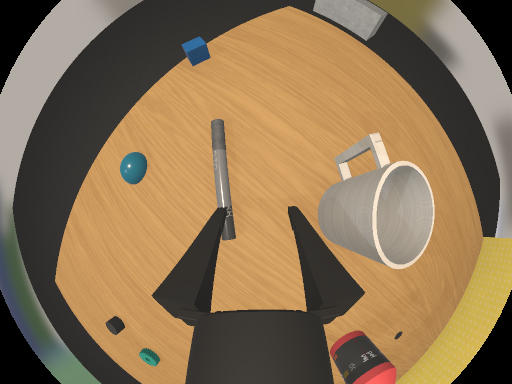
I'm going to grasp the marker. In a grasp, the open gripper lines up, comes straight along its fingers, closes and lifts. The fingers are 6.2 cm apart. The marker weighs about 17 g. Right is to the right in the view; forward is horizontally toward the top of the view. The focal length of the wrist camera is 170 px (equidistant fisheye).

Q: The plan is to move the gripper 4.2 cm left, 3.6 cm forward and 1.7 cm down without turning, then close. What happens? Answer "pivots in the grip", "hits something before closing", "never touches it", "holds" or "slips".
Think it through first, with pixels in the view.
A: Open fingertips: (195, 177) and (247, 176)
Their height above the table: 0.7 cm
Way in: clear.
The fingers overlap it by 1.4 cm from their tips.
Width at the pads: 1.6 cm
Once gripped, the pads press on it about 5° from head-on.
Weight: about 17 g
Center of mass: (221, 176)
The pads can hold that.
Answer: holds

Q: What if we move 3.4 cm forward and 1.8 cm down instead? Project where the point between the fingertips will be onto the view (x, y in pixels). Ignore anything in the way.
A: (257, 179)

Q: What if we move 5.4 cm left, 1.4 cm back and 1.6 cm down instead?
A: (208, 221)
